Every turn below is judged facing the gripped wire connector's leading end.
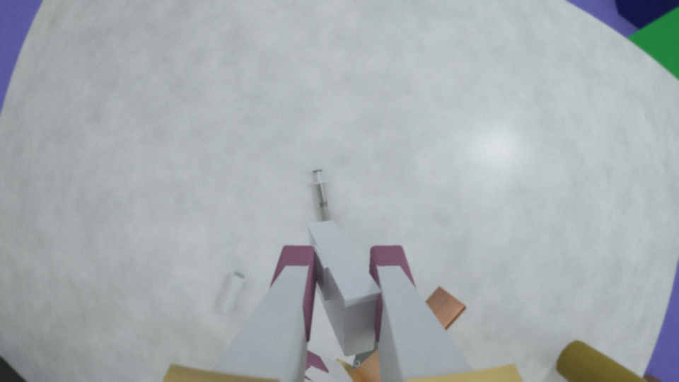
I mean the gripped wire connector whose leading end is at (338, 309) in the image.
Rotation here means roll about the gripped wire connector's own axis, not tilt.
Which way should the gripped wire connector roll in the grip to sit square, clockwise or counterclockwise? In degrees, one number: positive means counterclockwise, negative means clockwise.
18

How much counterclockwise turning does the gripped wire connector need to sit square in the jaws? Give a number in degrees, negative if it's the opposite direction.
18
